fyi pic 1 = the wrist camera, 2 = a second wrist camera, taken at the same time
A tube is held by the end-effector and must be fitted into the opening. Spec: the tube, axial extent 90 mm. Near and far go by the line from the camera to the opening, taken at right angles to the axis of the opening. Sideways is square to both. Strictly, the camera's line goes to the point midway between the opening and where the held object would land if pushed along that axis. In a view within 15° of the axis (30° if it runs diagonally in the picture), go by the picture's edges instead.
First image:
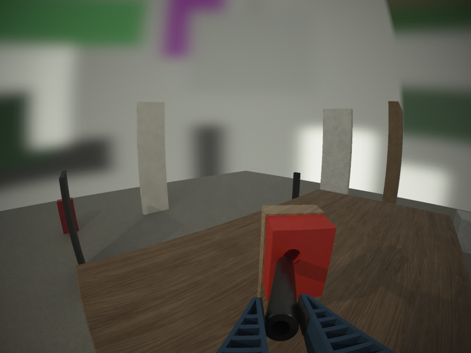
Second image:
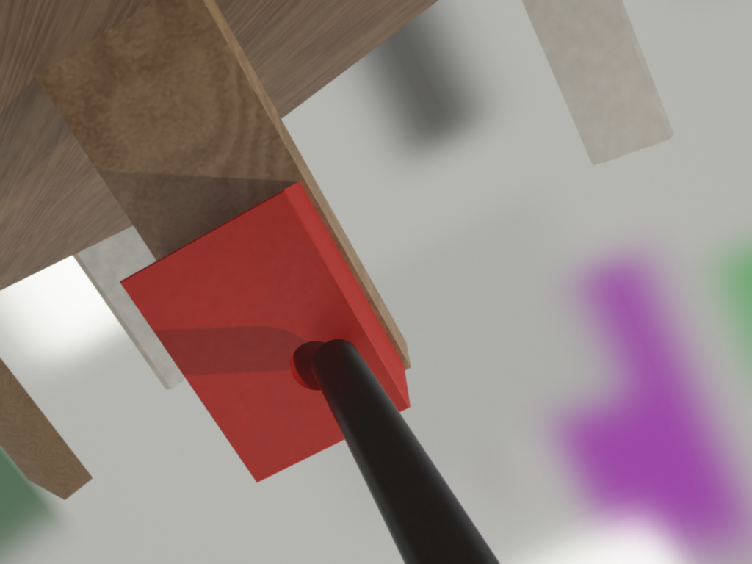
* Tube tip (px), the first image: (284, 264)
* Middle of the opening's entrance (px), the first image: (292, 257)
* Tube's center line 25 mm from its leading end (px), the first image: (284, 274)
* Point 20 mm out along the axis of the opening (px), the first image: (298, 271)
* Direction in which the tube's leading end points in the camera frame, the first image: [0.23, 0.10, 0.97]
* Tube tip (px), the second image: (335, 361)
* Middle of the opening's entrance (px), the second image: (316, 365)
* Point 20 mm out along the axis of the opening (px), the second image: (308, 398)
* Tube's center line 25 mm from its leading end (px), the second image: (367, 417)
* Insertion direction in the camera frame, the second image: [-0.01, -0.25, 0.97]
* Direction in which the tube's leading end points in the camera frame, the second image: [-0.35, -0.38, 0.86]
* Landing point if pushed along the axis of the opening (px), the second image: (336, 350)
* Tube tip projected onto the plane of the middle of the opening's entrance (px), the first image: (282, 259)

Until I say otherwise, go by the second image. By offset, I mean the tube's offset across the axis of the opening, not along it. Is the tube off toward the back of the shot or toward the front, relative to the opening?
Toward the front

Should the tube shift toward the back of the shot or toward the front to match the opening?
Toward the back

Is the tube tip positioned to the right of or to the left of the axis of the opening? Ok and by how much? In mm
4.6 mm right

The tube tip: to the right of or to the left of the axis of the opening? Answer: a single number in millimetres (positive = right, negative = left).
4.6

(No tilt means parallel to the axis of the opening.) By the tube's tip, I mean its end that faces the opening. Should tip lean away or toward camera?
away

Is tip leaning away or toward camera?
toward

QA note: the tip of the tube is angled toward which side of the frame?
Left

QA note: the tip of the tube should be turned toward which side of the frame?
Right

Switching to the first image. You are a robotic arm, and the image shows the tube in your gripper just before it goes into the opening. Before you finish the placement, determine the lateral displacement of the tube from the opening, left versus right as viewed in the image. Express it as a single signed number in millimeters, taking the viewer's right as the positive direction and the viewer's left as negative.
-7.2 mm

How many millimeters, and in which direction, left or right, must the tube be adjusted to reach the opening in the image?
7.2 mm, right

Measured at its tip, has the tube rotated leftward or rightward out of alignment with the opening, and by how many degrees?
Rightward, 5°

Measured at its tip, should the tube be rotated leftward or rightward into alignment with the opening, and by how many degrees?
Leftward, 5°
